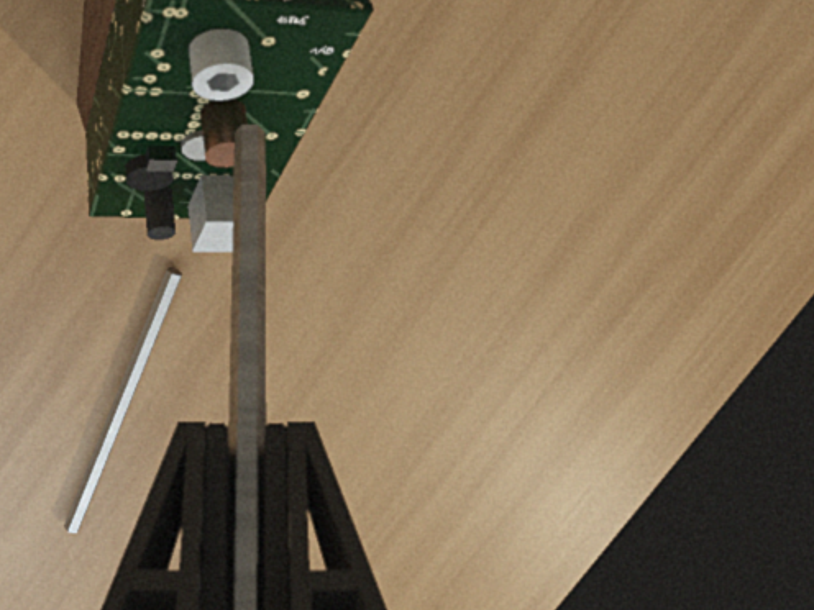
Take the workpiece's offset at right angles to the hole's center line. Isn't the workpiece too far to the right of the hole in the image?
Yes
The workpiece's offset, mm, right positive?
2.5 mm
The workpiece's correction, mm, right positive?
-2.5 mm
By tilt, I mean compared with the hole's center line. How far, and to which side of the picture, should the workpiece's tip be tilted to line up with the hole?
7° to the left
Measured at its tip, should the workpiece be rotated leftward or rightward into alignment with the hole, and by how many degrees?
Leftward, 7°
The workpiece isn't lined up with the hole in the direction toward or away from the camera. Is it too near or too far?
Too near
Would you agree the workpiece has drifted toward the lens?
Yes
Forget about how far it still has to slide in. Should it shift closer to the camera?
No
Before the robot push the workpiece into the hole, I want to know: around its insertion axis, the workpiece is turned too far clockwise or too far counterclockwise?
Too far counterclockwise
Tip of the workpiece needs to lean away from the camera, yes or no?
No
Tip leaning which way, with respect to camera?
Away from the camera.
